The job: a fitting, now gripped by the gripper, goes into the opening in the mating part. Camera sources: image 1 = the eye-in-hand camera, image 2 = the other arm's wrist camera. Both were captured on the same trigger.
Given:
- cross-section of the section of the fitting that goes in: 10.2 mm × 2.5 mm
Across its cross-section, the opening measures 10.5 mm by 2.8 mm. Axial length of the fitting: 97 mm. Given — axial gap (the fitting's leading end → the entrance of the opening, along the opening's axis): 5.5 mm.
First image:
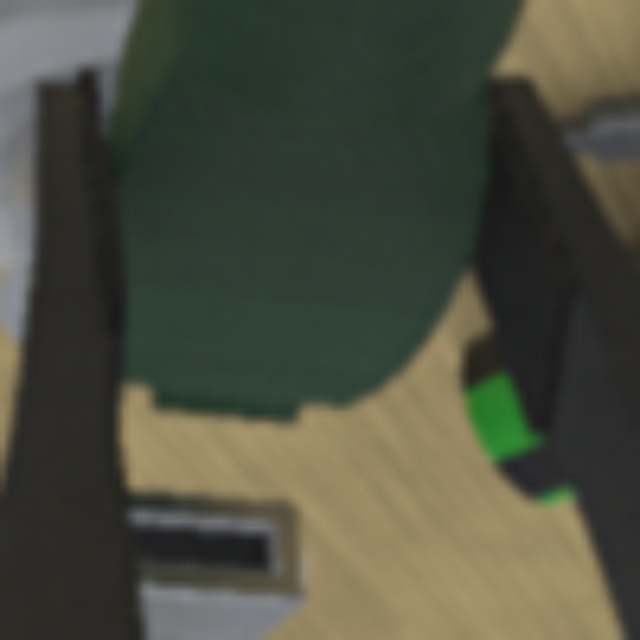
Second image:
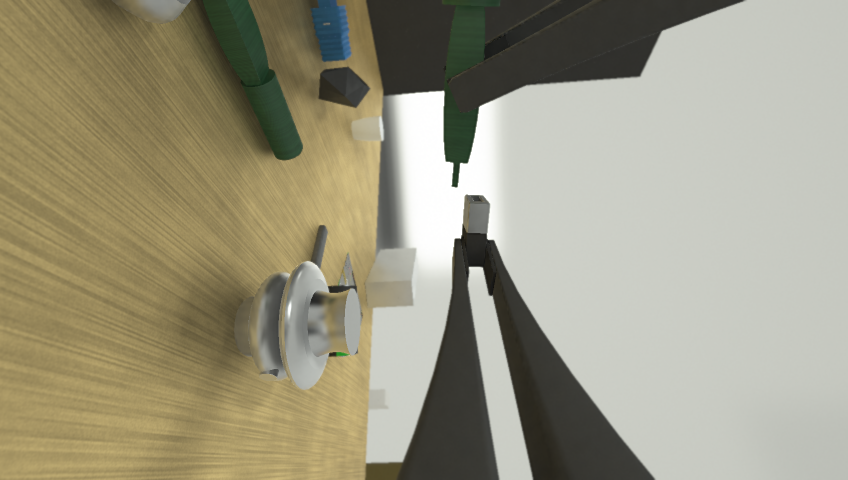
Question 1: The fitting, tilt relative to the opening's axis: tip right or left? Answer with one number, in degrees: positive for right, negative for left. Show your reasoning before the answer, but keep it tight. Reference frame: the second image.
Tip at (455, 182)
50 mm back along its center line: (469, 21)
If it were straight, that would be at (466, 25)
The difference has a component of 4.0 px right
At about 3.32 px/mm, that's 4.0 / 3.32 = 1.2 mm
Its rear end leans asin(1.2 / 50) = 1° that way, so its tip points left
So: -1

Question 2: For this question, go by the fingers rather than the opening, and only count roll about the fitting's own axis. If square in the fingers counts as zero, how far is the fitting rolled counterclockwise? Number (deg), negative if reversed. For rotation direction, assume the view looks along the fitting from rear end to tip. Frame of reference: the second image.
-7

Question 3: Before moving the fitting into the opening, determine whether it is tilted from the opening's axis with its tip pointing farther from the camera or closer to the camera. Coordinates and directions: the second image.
Farther

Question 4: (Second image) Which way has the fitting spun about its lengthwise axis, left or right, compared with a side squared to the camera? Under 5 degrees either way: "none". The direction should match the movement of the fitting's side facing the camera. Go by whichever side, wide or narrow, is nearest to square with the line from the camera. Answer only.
none
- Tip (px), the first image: (223, 402)
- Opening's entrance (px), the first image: (202, 543)
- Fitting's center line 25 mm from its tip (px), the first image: (267, 242)
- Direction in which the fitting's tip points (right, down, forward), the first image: [-0.02, 0.53, 0.85]
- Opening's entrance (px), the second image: (476, 198)
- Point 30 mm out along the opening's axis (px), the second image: (484, 111)
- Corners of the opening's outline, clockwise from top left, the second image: (471, 195), (478, 195), (483, 201), (475, 201)
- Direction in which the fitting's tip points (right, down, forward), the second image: [-0.04, 0.84, 0.54]
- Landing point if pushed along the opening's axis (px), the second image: (454, 197)
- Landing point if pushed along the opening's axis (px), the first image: (195, 431)
